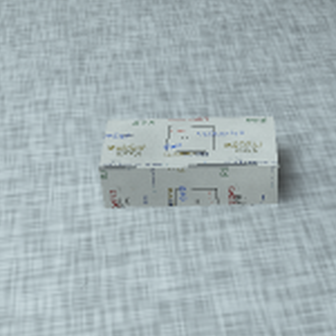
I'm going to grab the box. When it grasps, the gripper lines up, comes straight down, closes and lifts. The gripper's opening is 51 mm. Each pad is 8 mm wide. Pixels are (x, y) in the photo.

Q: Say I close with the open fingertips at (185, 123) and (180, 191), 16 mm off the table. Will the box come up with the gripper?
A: Yes
